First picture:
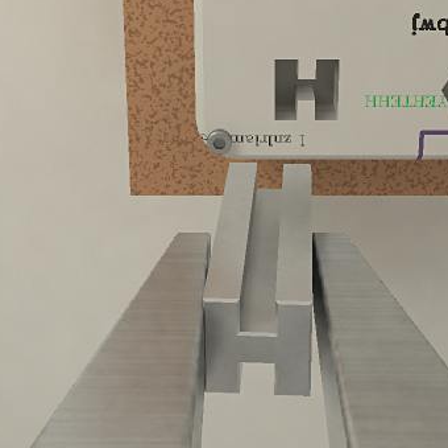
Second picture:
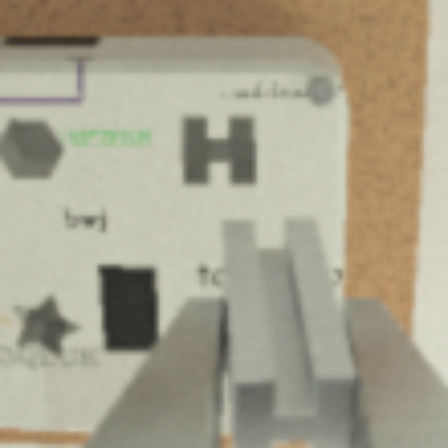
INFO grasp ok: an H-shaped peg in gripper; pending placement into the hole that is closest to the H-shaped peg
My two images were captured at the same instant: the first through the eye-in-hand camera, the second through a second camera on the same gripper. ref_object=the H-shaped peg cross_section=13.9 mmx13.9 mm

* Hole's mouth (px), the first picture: (306, 90)
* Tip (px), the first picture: (270, 199)
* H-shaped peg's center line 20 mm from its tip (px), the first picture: (265, 256)
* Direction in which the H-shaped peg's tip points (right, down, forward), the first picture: [0.06, -0.28, 0.96]
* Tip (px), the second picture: (268, 260)
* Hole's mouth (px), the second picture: (218, 150)
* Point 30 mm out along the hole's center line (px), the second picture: (211, 211)
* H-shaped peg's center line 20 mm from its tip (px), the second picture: (278, 326)
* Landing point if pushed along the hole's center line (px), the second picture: (267, 142)
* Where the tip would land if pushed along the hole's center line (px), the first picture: (264, 97)
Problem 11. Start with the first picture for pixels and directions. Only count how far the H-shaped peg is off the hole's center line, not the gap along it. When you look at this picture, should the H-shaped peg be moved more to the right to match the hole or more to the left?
right
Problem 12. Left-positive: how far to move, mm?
-10 mm
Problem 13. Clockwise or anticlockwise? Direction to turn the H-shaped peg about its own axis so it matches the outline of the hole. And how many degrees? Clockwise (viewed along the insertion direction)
0°
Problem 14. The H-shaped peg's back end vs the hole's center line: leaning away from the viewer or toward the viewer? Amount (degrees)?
Toward, 1°
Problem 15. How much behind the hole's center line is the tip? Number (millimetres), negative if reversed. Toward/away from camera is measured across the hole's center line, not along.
0
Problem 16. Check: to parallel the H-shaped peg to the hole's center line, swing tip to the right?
No
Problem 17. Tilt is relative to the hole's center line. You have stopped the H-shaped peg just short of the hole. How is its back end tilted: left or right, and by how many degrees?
Left, 4°
